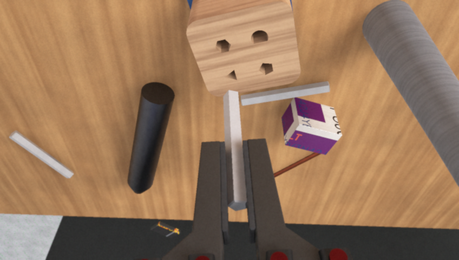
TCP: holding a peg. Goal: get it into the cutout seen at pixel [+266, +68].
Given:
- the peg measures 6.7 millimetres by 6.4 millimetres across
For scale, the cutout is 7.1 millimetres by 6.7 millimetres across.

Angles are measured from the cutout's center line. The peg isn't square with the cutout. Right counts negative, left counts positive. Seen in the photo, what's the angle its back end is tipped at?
-3°

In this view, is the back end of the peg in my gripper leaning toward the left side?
No

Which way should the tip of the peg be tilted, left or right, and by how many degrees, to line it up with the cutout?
Right, 3 degrees

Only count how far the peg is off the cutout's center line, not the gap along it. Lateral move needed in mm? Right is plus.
16.2 mm

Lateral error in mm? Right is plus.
-16.2 mm

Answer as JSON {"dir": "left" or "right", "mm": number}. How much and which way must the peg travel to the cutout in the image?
{"dir": "right", "mm": 16.2}

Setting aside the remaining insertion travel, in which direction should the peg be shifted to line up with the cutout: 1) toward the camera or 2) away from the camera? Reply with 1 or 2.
2

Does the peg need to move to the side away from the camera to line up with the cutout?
Yes

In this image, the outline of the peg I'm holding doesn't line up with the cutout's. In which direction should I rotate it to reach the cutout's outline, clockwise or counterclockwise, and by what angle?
Counterclockwise, 12°.

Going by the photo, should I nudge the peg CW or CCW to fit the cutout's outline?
Nudge it 12° CCW.

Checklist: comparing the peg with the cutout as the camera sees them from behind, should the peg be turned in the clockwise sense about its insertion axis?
No
